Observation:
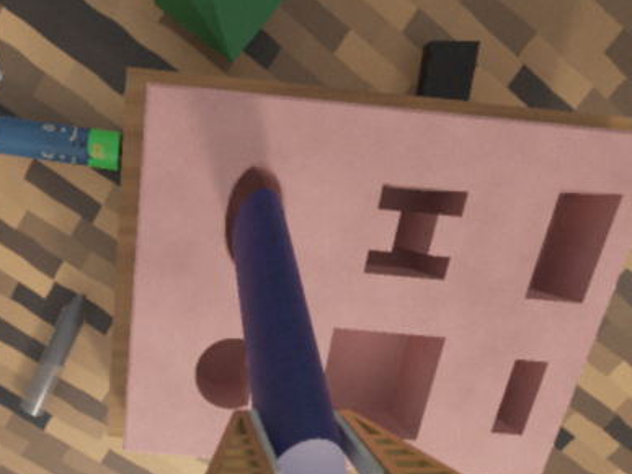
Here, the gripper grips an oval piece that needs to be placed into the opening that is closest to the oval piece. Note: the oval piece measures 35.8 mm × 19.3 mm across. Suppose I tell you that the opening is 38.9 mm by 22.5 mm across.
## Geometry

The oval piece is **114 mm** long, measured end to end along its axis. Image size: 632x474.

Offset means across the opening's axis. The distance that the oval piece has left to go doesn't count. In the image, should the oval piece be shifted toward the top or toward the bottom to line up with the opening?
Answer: Toward the top
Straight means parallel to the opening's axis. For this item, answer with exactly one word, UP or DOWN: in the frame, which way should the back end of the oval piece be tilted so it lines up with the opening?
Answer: UP
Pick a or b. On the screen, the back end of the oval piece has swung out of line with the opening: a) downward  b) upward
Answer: a
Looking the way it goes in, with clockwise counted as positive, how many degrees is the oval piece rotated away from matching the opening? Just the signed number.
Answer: -5.0
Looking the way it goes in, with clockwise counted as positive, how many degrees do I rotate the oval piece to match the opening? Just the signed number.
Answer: +5.0
